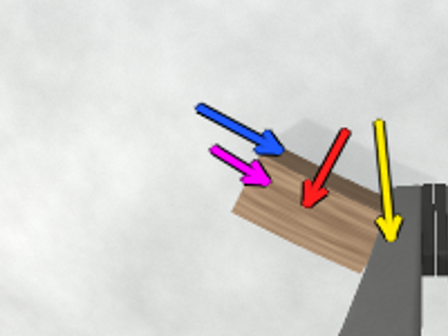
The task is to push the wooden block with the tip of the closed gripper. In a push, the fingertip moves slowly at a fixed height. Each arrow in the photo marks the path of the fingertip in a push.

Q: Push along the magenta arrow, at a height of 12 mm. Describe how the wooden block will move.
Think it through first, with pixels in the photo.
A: The push goes from (214, 149) to (265, 181).
In the photo, it goes mostly right.
The center of mass is at (314, 208).
The push's line passes through the center of mass.
Pushing right, through the center of mass, slides it with almost no turn.
Answer: It slides along with almost no turn.
